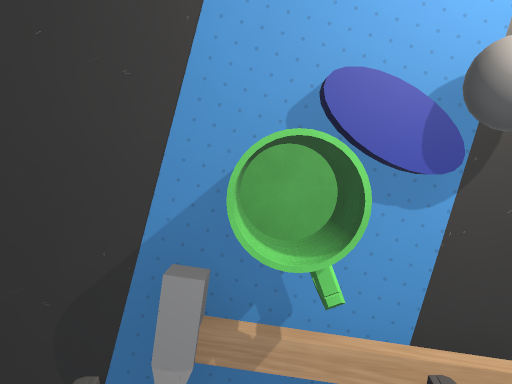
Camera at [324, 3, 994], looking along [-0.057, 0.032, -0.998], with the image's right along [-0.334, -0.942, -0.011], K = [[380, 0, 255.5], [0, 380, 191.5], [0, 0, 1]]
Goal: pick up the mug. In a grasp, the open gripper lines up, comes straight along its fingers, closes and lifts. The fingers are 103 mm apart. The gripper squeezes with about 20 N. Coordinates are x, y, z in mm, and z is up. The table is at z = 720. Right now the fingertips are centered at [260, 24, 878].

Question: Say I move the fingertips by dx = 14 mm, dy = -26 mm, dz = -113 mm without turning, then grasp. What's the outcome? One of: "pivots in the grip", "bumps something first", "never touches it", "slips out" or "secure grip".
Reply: secure grip

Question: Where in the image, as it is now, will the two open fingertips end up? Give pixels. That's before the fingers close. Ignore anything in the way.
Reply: [210, 241] and [379, 240]

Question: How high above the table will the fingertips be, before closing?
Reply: 44 mm
